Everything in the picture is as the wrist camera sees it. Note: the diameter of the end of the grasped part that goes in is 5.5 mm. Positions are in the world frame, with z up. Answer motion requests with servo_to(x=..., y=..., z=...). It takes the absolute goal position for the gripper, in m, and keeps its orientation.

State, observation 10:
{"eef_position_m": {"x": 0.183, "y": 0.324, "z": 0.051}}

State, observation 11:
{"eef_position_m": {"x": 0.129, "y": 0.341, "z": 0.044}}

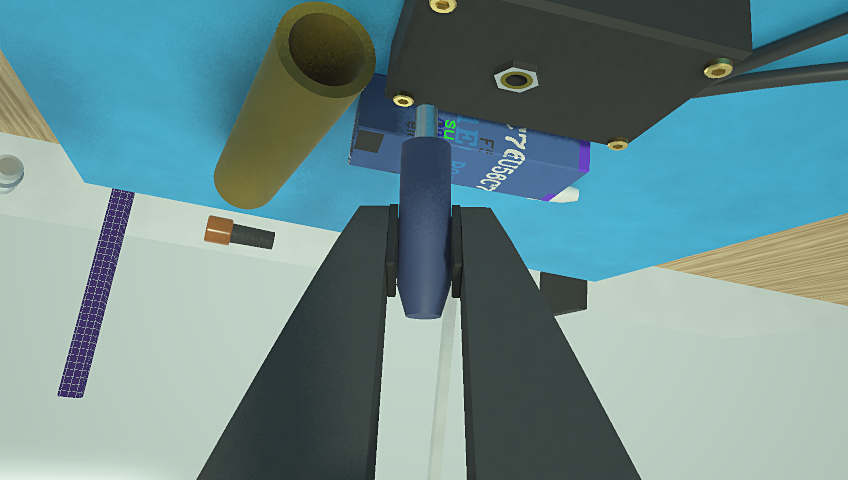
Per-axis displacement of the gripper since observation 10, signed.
{"x": -0.054, "y": 0.017, "z": -0.007}
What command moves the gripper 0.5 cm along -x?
servo_to(x=0.124, y=0.341, z=0.044)
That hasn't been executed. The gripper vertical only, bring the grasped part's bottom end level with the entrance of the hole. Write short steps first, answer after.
Now at {"x": 0.129, "y": 0.341, "z": 0.044}
Move by {"x": 0.000, "y": 0.000, "z": -0.017}
x: 0.129 + 0.000 = 0.129
y: 0.341 + 0.000 = 0.341
z: 0.044 - 0.017 = 0.027
Answer: servo_to(x=0.129, y=0.341, z=0.027)
